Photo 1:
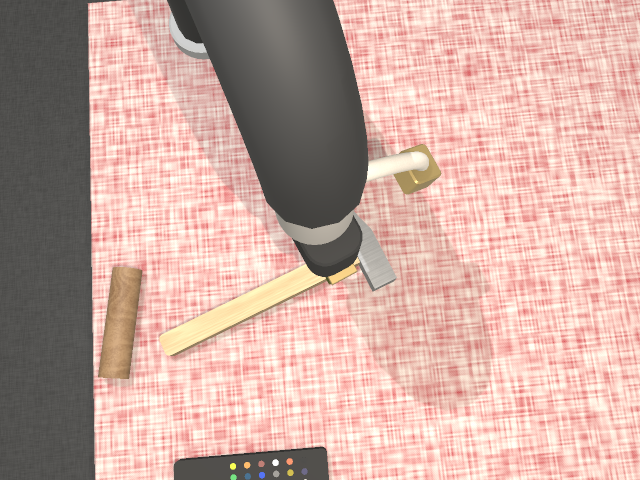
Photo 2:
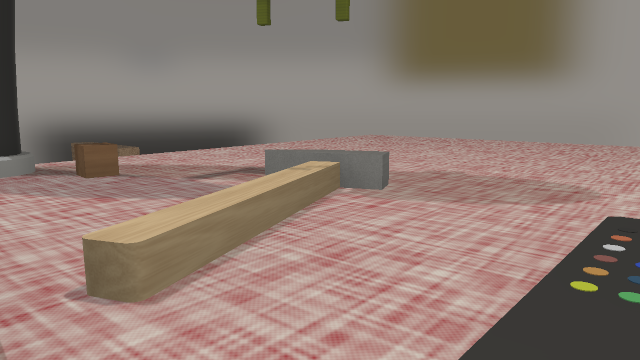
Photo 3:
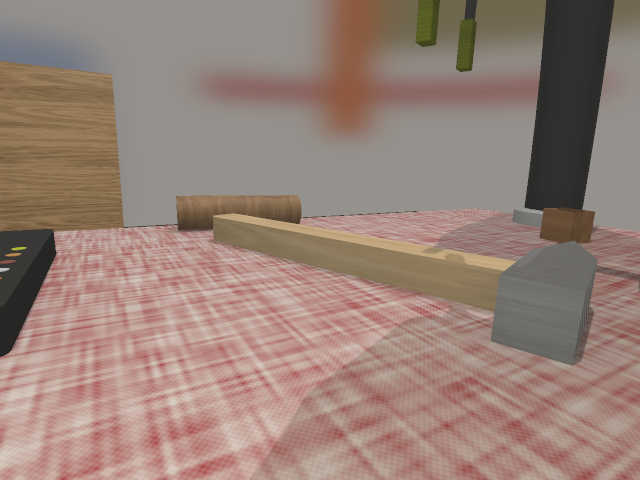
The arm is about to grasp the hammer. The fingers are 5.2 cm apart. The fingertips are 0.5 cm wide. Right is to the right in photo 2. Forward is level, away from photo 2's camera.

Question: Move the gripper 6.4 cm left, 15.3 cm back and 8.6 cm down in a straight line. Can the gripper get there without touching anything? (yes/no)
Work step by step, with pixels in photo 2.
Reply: Path of the gripper's tip: [302, 22] to [142, 166]
Height above the table: 13.0 cm to 4.4 cm
Nothing is in the way.
Answer: yes
